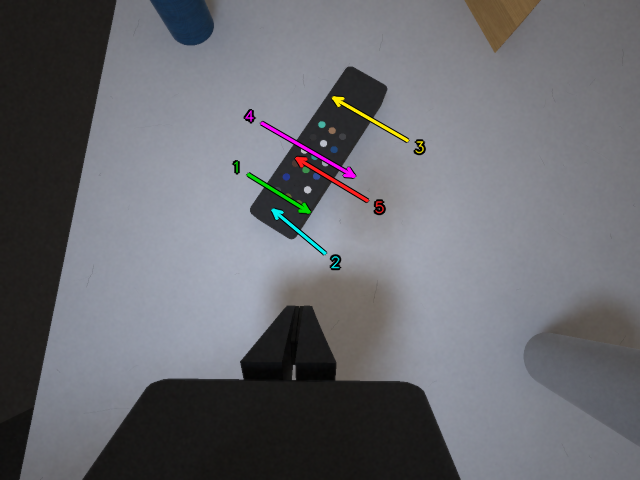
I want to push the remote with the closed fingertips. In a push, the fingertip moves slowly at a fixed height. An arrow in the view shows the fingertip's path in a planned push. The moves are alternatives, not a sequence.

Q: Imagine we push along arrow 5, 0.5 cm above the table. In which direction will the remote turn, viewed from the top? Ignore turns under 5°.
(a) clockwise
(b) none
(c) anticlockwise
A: a

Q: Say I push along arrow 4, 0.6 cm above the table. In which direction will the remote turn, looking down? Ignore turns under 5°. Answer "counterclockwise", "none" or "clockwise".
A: counterclockwise

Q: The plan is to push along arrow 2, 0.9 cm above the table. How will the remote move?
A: It slides, and turns clockwise by about 20° (seen from above).
